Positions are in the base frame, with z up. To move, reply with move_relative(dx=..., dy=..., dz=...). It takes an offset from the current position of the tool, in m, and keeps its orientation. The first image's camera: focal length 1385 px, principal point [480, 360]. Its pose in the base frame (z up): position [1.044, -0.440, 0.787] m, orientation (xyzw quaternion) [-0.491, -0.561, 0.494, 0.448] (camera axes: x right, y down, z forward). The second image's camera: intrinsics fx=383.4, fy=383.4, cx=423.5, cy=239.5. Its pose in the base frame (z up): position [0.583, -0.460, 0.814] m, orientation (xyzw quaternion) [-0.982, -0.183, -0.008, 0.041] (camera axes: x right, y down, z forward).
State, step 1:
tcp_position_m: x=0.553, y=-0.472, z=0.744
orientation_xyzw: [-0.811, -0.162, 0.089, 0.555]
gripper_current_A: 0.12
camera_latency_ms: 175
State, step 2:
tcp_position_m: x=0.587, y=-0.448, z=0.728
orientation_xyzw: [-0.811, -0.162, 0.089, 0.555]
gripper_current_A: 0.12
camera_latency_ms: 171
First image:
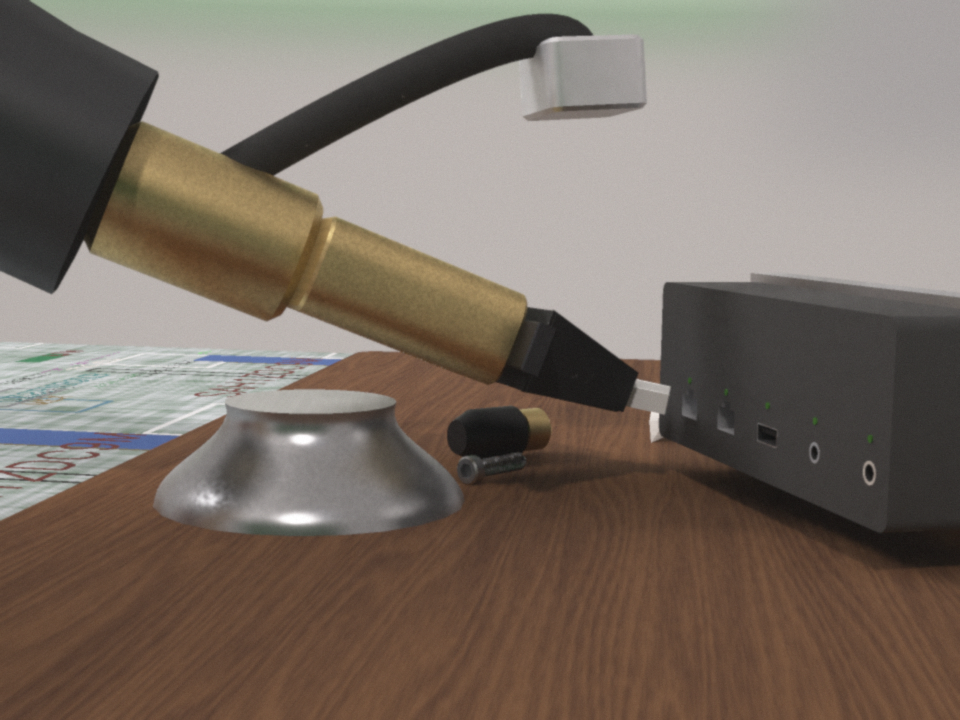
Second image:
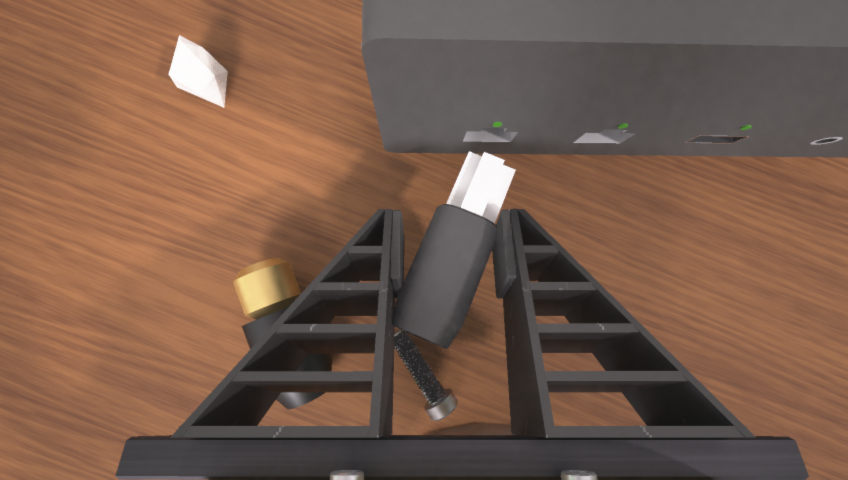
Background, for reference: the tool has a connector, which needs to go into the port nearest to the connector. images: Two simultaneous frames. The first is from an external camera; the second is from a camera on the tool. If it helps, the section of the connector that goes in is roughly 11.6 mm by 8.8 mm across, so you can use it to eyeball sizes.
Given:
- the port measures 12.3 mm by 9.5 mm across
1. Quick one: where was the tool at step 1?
x=0.553, y=-0.472, z=0.744
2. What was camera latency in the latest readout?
171 ms
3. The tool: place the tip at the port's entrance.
move_relative(dx=-0.002, dy=0.007, dz=-0.001)
